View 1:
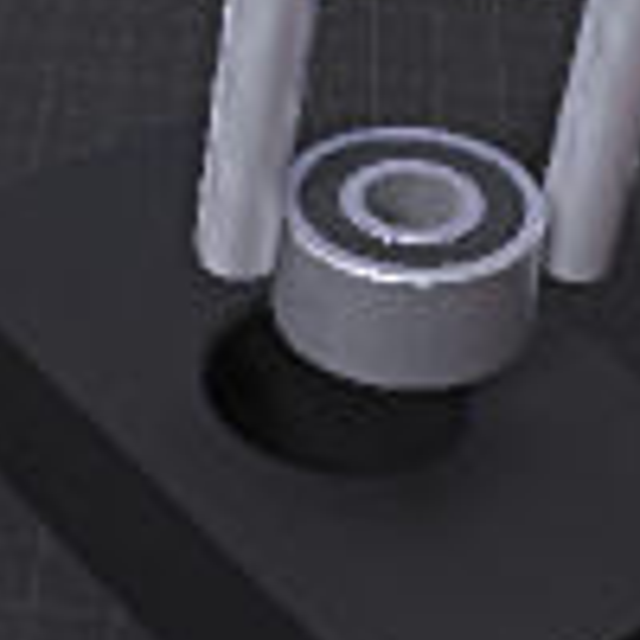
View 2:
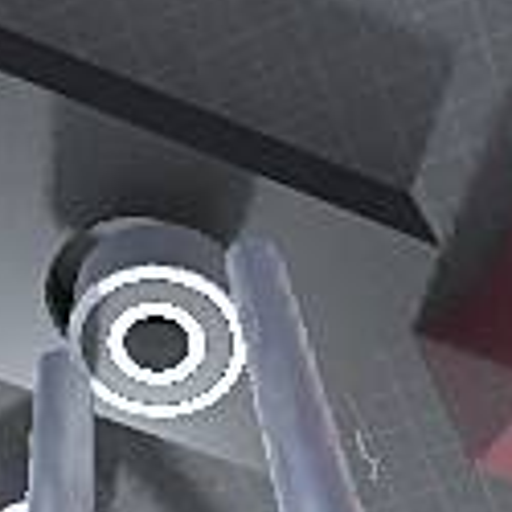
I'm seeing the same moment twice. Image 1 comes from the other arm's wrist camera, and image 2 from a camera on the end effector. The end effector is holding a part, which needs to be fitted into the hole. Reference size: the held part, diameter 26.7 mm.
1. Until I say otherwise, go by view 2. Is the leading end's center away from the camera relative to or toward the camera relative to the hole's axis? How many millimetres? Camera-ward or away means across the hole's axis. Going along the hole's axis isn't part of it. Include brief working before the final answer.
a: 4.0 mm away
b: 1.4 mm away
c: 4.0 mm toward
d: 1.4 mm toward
View 2: leading end at (159, 297), hole at (133, 292)
View 1: leading end at (403, 305), hole at (339, 378)
Let g be the gap along the axis, d the offset away from view 2's camera, and s the offset to the right in view 2
s ≈ 4.2 mm
In view 2 it looks 1.0 mm out along the axis: 0.52 g + 0.85 d - 0.02 s = 1.0
In view 1 it looks 8.5 mm out along the axis: 0.76 g - 0.64 d - 0.15 s = 8.5
Solving: g = 8.6 mm, d = -4.0 mm
Answer: c
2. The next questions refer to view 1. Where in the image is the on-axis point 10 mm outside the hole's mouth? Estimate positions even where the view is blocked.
(353, 304)
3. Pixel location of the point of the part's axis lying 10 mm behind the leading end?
(410, 225)
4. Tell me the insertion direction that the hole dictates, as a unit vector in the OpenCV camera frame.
[-0.10, 0.79, 0.60]
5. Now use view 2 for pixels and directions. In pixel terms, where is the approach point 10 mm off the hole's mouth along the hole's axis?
(135, 325)
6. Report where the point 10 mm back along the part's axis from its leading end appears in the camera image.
(157, 332)
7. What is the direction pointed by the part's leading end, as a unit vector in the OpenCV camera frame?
[0.12, -0.43, 0.89]
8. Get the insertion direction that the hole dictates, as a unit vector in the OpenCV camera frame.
[0.02, -0.43, 0.90]
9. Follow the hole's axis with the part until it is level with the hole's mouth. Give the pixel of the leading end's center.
(156, 269)
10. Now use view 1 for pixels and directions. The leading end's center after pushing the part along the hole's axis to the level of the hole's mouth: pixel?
(390, 368)
